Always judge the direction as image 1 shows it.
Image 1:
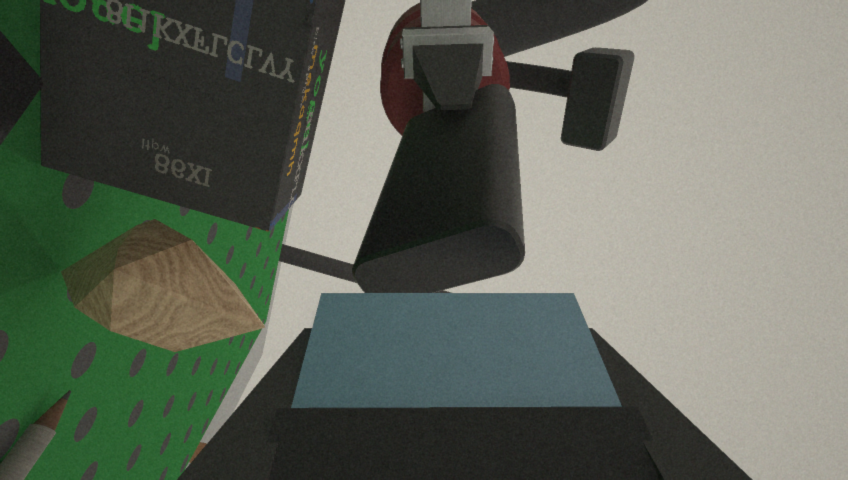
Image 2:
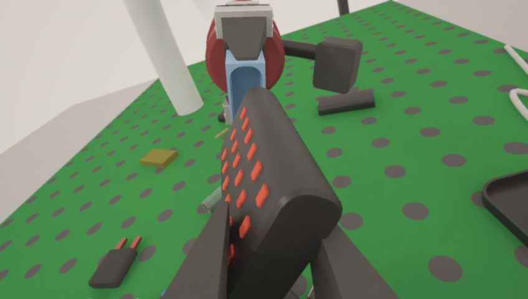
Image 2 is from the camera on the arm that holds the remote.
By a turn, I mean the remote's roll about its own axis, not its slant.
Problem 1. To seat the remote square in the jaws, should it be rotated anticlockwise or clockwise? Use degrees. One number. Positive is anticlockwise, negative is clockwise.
-24.4
